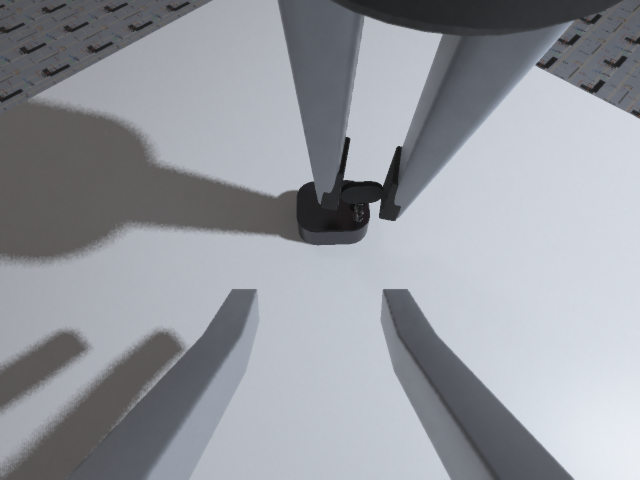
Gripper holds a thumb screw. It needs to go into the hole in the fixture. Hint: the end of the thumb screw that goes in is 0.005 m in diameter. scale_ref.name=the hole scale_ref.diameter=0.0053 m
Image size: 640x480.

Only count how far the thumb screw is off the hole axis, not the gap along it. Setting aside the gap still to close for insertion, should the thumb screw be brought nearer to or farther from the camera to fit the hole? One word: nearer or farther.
farther
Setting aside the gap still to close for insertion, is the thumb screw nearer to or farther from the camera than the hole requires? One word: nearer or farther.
nearer
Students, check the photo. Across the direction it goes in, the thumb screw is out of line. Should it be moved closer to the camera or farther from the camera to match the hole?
Farther
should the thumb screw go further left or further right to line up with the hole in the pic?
further left
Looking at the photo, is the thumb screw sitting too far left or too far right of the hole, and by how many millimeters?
Too far right, 2.7 mm
